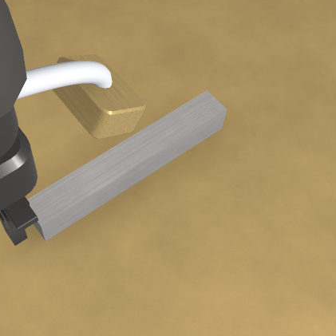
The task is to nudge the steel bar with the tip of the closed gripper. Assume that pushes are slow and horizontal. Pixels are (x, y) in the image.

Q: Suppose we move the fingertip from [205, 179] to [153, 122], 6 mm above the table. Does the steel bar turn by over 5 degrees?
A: Yes
